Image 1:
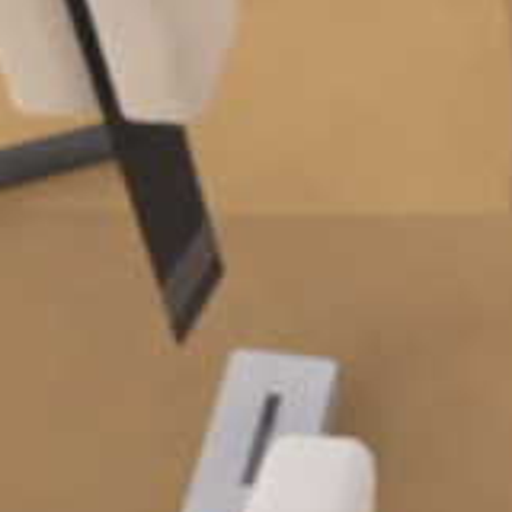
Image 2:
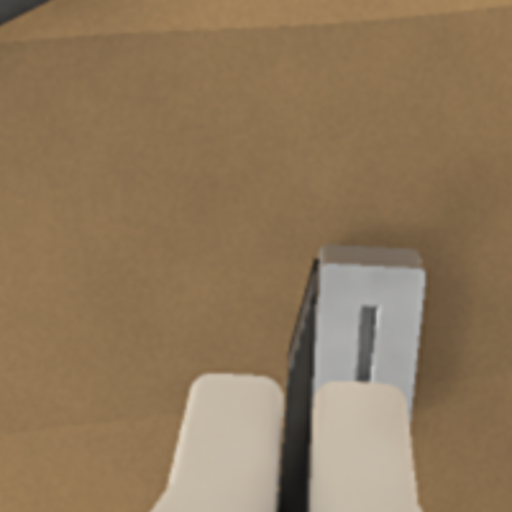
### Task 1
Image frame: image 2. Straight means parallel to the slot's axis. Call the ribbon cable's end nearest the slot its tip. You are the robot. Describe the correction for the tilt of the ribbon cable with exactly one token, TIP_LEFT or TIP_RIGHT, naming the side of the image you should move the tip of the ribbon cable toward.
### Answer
TIP_LEFT
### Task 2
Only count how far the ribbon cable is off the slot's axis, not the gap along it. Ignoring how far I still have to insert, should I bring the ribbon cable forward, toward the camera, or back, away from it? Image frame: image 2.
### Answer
I should bring it back.
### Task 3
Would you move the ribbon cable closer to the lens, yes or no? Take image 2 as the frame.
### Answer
No
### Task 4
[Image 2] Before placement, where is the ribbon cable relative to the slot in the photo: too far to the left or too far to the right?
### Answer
It's too far to the left.
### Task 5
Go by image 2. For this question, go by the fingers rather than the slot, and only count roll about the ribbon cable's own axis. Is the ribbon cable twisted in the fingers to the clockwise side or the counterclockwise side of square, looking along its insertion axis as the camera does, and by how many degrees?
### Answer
the clockwise side, 11 degrees
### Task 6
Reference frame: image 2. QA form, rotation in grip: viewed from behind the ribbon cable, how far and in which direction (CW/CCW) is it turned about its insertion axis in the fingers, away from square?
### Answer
11° CW
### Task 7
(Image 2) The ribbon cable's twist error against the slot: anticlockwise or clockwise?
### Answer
The twist error is clockwise.
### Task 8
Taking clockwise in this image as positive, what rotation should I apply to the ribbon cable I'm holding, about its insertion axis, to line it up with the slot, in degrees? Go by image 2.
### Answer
-11°
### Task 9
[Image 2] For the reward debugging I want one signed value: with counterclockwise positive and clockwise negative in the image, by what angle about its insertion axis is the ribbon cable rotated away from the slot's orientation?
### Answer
-11°
